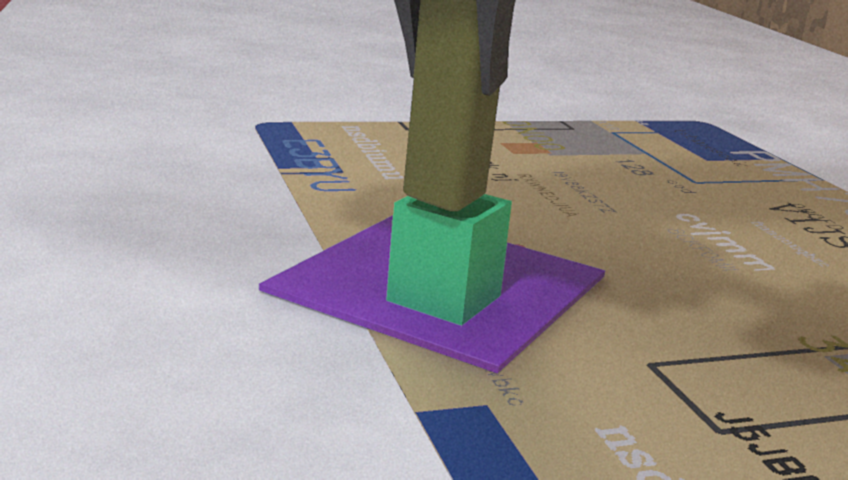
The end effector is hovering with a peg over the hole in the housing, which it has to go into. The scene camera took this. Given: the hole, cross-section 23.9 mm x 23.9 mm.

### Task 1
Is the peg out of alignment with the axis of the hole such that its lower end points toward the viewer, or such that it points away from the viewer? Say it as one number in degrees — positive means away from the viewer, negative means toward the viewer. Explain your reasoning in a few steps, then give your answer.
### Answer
If it were straight, the peg would be seen about 71° from end-on
It's seen about 66° from end-on
Its back end leans 71 - 66 = 5° toward the viewer, so its lower end points away from the viewer
Answer: 5
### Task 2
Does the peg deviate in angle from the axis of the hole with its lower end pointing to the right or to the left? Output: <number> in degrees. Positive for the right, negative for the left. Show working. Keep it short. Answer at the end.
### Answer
Lower end at (444, 194)
50 mm back along its center line: (461, 49)
If it were straight, that would be at (459, 46)
The difference has a component of 2.5 px to the right
At about 3.16 px/mm, that's 2.5 / 3.16 = 0.8 mm
Its back end leans asin(0.8 / 50) = 1° that way, so its lower end points to the left
Answer: -1
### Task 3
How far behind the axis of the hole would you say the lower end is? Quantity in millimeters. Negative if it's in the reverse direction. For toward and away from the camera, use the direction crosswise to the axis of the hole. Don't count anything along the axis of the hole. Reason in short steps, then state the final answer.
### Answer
Lower end at (444, 194), hole at (454, 201)
Gap along the axis ≈ 5.2 mm
Pushed straight in, it lands at (443, 208)
Its miss has a component of 8.0 px toward the viewer
Scale that way ≈ 0.99 px/mm
Offset = 8.0 / 0.99 = 8.1 mm
Answer: -8.1
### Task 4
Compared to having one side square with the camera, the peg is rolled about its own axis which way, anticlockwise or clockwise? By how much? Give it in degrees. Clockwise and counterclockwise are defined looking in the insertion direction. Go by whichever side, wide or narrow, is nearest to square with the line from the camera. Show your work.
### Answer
Across its lower end, its midline runs from (419, 185) to (470, 202)
Square to the camera, that would run from (414, 190) to (474, 197)
So it's rolled about 28° clockwise
Answer: Clockwise, 28 degrees
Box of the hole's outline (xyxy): [407, 185, 500, 219]
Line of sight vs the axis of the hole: 70 degrees
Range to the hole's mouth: 34.6 cm
